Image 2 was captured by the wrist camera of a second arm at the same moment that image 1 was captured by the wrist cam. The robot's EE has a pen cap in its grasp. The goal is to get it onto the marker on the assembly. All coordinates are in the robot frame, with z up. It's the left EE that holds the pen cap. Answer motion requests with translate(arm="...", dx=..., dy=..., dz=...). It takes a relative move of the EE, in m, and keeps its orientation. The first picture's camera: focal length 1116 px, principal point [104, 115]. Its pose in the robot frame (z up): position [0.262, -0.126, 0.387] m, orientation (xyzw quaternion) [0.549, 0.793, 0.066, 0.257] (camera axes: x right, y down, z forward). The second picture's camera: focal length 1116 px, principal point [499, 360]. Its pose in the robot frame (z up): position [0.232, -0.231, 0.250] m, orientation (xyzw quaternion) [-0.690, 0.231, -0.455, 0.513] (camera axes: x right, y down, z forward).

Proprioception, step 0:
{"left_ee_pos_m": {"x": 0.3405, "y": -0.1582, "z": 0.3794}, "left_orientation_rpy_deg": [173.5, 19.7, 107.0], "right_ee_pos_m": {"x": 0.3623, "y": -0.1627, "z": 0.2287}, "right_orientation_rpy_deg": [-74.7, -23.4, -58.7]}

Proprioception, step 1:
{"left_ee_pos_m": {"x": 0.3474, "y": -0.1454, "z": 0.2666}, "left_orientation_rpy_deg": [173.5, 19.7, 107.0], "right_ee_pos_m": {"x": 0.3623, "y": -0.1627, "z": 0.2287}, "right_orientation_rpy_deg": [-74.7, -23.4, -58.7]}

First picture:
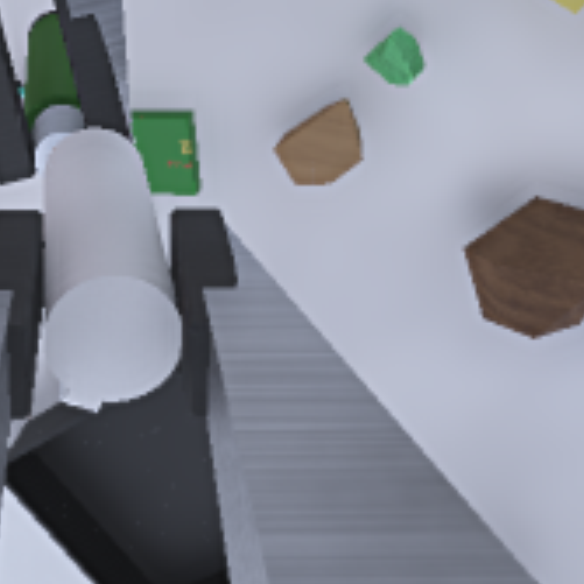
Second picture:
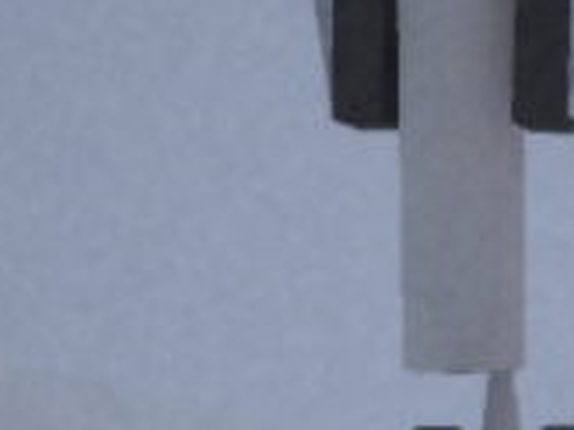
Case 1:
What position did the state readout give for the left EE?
{"x": 0.3474, "y": -0.1454, "z": 0.2666}

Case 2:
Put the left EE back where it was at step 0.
translate(arm="left", dx=-0.0069, dy=-0.0128, dz=0.1128)
